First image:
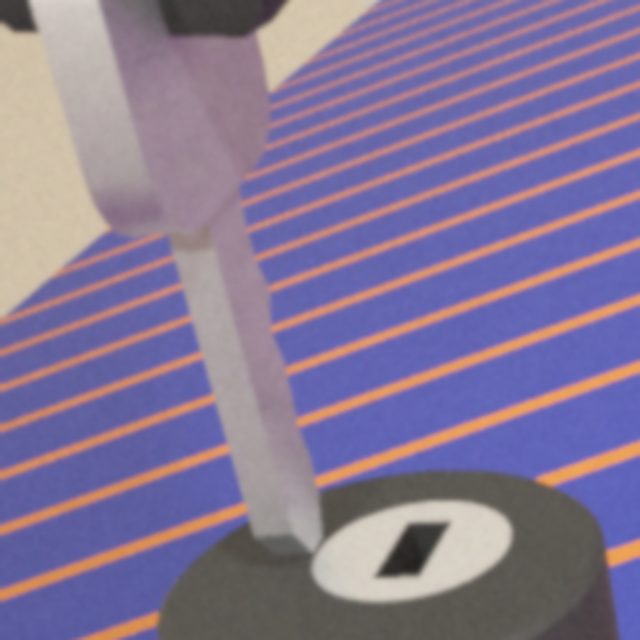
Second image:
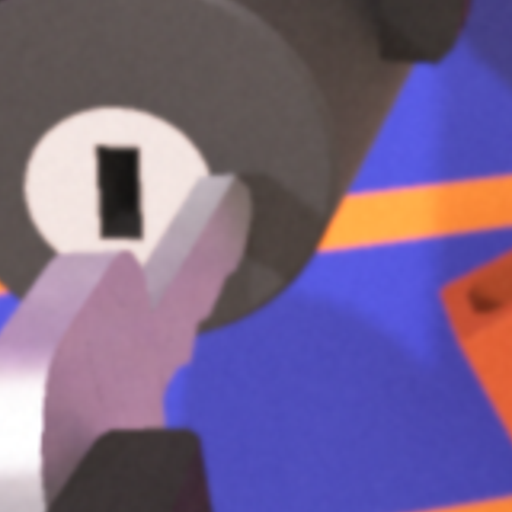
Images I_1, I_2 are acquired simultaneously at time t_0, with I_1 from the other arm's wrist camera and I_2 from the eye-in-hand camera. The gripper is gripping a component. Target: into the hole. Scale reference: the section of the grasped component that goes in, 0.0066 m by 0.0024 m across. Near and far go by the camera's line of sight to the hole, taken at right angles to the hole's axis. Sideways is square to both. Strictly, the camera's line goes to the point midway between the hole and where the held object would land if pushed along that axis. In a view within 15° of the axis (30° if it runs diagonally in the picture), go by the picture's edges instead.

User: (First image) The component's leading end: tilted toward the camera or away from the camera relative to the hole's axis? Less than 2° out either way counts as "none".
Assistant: none
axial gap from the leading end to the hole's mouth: 0 mm
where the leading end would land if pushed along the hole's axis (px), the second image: (233, 200)
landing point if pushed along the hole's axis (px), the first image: (299, 549)
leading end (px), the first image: (299, 546)
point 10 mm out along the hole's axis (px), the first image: (387, 418)
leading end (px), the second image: (232, 202)
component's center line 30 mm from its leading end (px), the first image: (184, 128)
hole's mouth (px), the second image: (119, 192)
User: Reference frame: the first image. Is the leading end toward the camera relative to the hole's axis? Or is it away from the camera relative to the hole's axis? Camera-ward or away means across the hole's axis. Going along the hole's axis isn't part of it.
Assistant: away
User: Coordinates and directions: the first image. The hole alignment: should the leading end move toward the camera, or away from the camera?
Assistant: toward
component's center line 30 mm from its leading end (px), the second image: (108, 415)
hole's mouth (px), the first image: (413, 549)
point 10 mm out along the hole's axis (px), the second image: (72, 257)
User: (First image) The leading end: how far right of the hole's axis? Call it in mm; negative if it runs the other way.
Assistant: -7
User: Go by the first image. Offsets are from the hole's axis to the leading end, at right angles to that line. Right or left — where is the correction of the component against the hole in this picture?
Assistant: Right
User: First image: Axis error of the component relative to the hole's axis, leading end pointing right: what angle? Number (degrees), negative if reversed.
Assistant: 2
